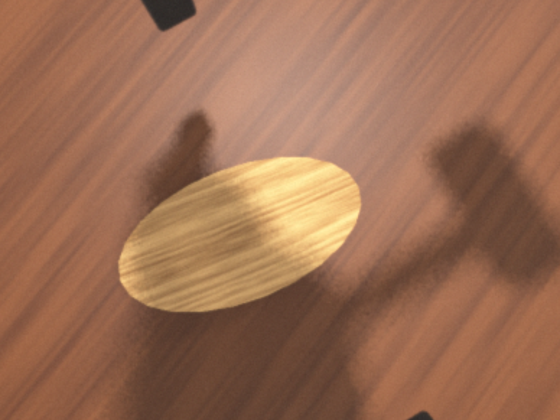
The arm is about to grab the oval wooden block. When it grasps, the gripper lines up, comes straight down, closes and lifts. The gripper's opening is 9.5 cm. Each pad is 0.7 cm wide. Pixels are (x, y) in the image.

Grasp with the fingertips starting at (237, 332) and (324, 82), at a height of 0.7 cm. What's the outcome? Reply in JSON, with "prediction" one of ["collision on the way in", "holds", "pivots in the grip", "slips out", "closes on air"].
{"prediction": "holds"}
